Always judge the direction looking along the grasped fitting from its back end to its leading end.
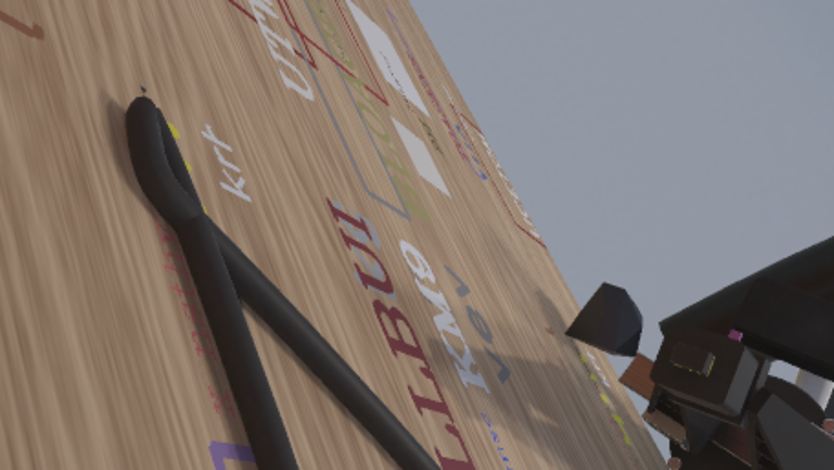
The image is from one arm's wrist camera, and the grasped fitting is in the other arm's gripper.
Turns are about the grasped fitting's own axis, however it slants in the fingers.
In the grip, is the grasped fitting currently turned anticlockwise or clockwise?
clockwise
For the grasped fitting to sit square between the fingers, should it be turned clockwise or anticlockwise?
anticlockwise
